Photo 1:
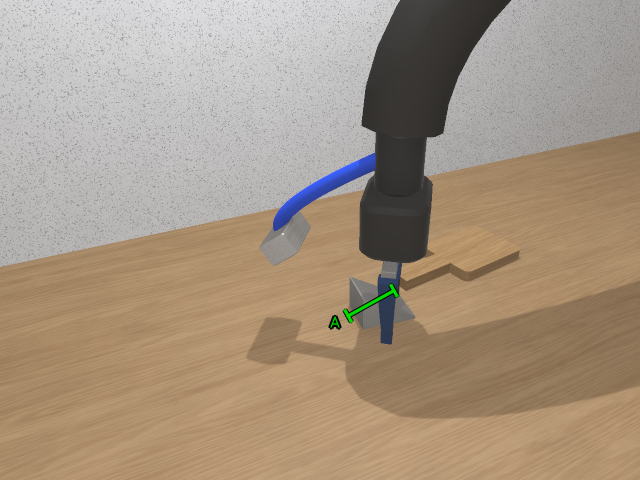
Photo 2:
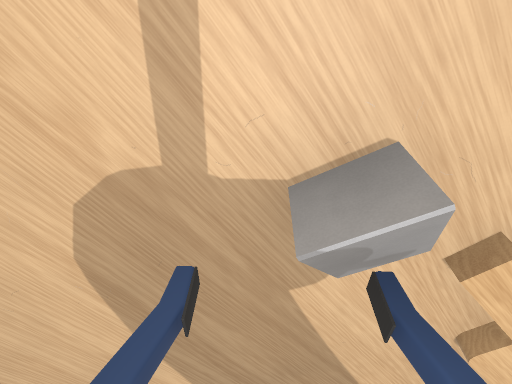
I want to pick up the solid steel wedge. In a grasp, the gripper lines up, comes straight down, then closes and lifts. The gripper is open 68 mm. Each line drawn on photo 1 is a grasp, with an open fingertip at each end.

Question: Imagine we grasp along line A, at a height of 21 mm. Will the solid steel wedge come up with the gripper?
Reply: No
